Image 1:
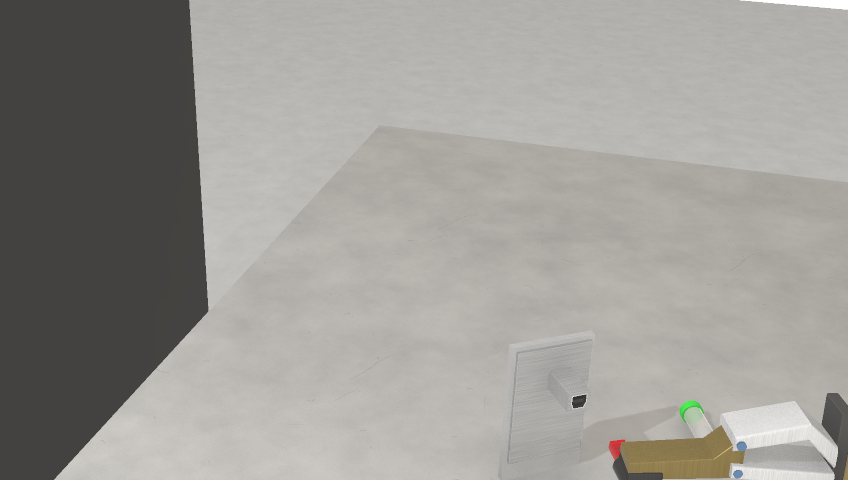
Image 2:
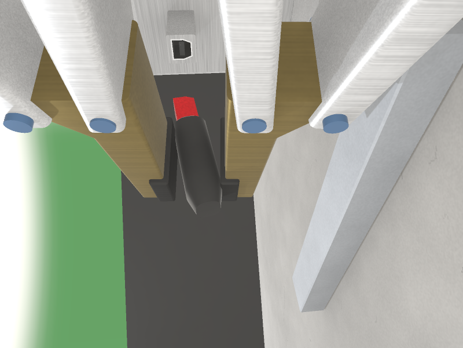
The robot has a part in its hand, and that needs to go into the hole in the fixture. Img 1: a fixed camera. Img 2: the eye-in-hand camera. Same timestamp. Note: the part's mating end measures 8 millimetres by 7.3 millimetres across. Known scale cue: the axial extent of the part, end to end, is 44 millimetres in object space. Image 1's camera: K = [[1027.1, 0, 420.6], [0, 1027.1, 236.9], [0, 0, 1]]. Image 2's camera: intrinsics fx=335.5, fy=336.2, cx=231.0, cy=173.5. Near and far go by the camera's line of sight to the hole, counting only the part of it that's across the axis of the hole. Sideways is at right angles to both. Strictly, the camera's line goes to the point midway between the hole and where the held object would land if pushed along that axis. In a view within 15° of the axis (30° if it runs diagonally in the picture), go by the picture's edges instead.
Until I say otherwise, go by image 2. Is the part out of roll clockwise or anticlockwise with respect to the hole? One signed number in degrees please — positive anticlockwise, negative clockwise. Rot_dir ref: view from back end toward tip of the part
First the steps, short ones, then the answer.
Across its tip, its midline runs from [173, 106] to [194, 103]
Matched to the hole, that would run from [173, 106] to [194, 103]
So it's rolled about 0°
So: 0
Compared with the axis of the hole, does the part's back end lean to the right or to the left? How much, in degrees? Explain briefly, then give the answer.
Tip at [184, 104]
30 mm back along its center line: [199, 171]
If it were straight, that would be at [184, 166]
The difference has a component of 15.4 px to the right
At about 3.29 px/mm, that's 15.4 / 3.29 = 4.7 mm
Its back end leans asin(4.7 / 30) = 9° that way, so its tip points to the left
So: 9° right
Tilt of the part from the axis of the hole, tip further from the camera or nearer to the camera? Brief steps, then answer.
If it were straight, the part would be seen about 37° from end-on
It's seen about 44° from end-on
Its back end leans 44 - 37 = 7° further from the camera, so its tip points nearer to the camera
So: nearer
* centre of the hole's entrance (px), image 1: [579, 401]
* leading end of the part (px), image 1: [615, 445]
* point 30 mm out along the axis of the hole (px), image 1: [607, 433]
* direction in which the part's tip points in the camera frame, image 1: [-0.23, -0.55, 0.80]
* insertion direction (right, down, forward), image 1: [-0.35, -0.42, 0.84]
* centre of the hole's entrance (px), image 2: [181, 49]
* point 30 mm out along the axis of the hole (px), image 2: [181, 90]
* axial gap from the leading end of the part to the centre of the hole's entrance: 38.9 mm
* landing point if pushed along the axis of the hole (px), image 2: [183, 49]
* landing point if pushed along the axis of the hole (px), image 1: [578, 402]
